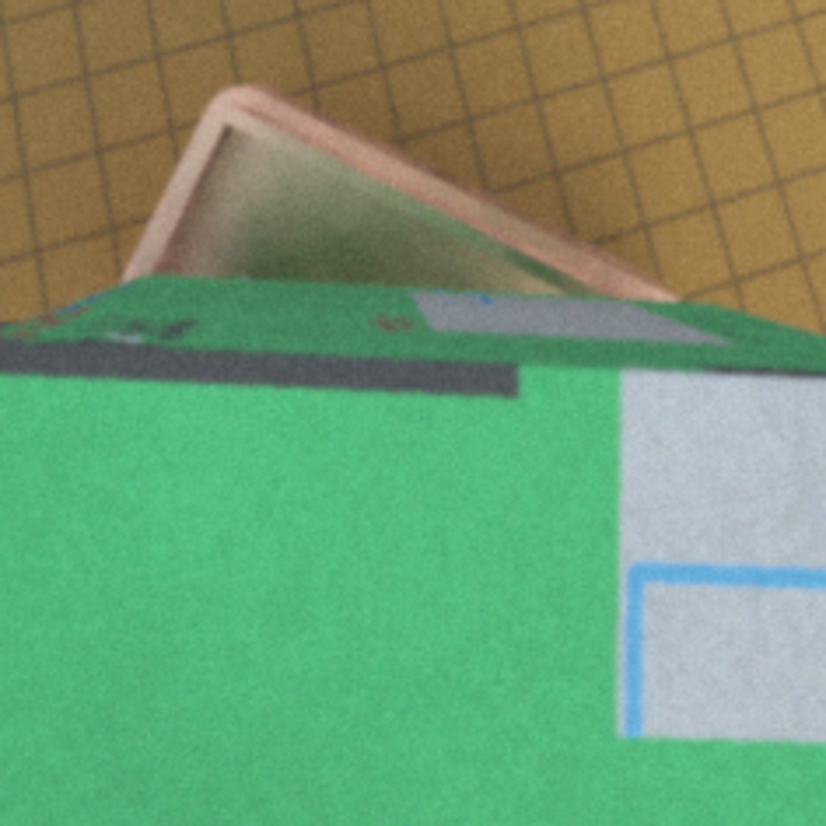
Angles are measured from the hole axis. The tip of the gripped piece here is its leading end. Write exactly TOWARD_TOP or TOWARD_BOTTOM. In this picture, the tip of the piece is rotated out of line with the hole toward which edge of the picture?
TOWARD_BOTTOM

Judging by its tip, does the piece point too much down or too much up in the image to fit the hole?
down

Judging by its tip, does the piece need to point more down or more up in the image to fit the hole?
up

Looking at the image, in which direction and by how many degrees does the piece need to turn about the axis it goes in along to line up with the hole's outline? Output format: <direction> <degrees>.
clockwise 21.2

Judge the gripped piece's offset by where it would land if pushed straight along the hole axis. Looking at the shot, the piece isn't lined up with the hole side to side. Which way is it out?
Right

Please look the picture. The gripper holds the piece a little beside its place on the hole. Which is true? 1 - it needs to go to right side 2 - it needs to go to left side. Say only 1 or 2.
2

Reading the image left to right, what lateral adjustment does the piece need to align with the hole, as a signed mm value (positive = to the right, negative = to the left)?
-1.5 mm

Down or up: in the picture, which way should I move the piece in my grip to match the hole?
up

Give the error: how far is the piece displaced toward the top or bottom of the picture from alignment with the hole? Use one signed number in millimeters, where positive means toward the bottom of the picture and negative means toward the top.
+1.6 mm
